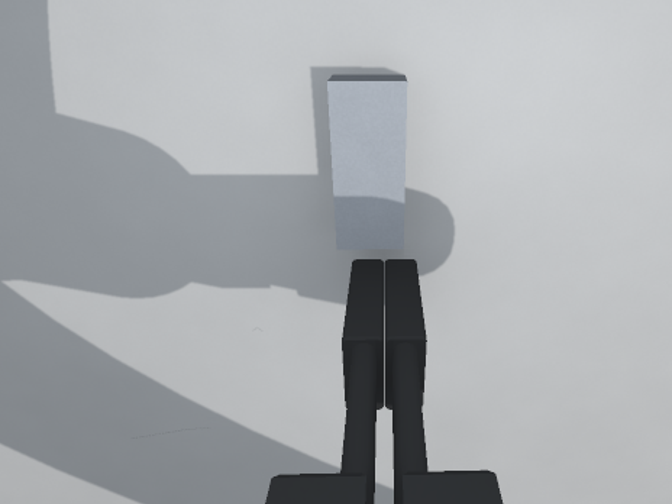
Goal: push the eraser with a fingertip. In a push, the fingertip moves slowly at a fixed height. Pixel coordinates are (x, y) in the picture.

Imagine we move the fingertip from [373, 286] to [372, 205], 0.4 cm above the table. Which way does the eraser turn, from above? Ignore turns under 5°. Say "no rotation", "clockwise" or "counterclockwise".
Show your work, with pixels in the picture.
In the picture, it goes mostly up.
The center of mass is at [369, 165].
The push's line passes through the center of mass.
Pushing up, through the center of mass, slides it with almost no turn.
Answer: no rotation
